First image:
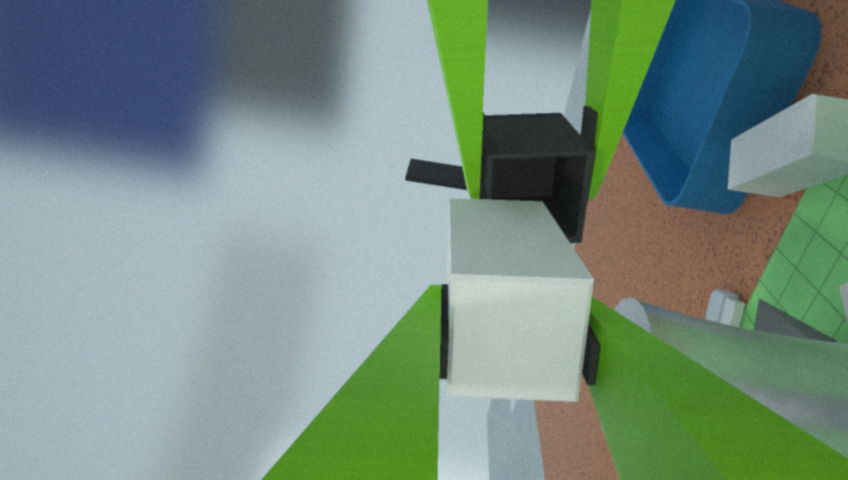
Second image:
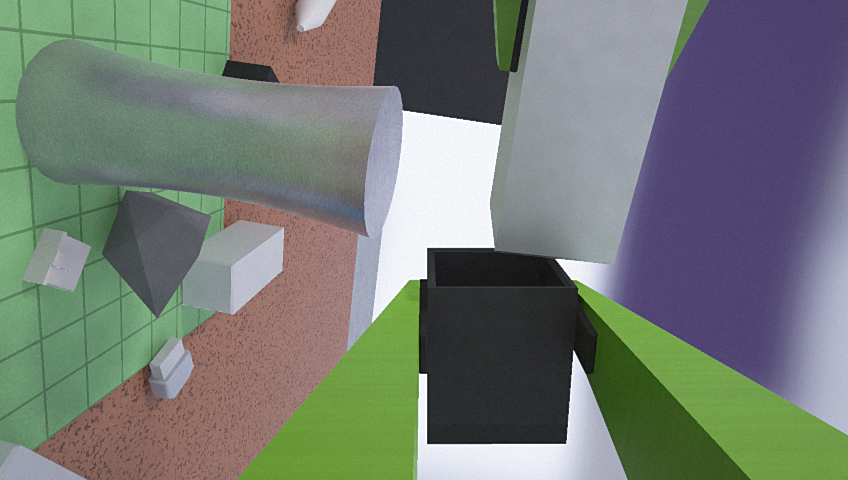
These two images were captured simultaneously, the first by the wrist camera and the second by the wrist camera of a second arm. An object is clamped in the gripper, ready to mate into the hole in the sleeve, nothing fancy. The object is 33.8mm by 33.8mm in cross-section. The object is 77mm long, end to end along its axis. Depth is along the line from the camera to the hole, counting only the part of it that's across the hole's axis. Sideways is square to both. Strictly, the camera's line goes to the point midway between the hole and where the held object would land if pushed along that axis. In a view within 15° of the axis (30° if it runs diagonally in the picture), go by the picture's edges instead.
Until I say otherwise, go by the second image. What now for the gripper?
Swing the object's tail end 7° left and 11° away from the camera, pivoting on its tip. Twist it 3° counterclockwise, as seen from its tail end. Move the object 14.7 mm left and 16.5 mm toward the camera. Then slide it straight in.
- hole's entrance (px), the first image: (537, 201)
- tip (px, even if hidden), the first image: (492, 242)
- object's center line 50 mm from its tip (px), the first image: (506, 296)
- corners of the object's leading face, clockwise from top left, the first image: (452, 200), (538, 203), (530, 282), (449, 279)
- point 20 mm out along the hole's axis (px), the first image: (550, 227)
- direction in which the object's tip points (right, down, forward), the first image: [0.03, -0.31, 0.95]
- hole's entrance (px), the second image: (494, 265)
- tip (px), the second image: (545, 234)
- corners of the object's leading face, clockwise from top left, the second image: (492, 208), (585, 218), (607, 264), (498, 252)
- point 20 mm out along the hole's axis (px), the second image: (496, 197)
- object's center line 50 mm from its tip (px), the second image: (580, 68)
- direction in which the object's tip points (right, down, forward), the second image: [-0.09, 0.89, 0.45]
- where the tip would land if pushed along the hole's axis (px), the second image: (544, 252)
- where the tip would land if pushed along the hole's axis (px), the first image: (490, 234)
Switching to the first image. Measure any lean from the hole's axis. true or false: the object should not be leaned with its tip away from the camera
true
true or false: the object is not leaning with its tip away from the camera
false
